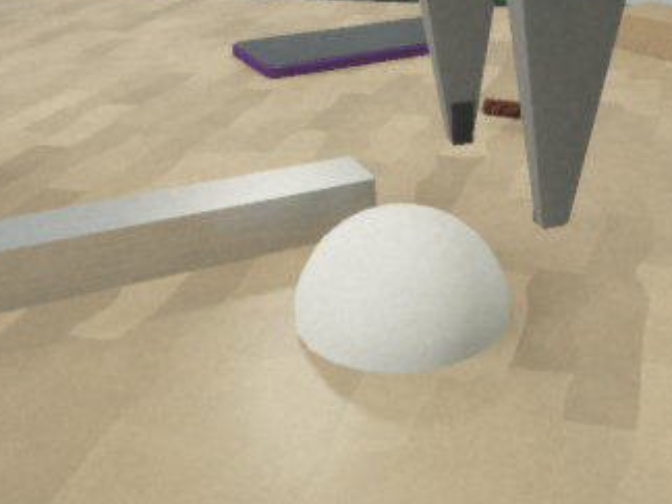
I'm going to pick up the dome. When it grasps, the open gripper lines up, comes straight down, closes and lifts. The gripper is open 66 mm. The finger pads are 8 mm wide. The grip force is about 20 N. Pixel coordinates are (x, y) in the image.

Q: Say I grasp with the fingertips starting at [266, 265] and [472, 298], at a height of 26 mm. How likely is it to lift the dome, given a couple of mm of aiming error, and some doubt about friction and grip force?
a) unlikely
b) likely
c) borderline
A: a
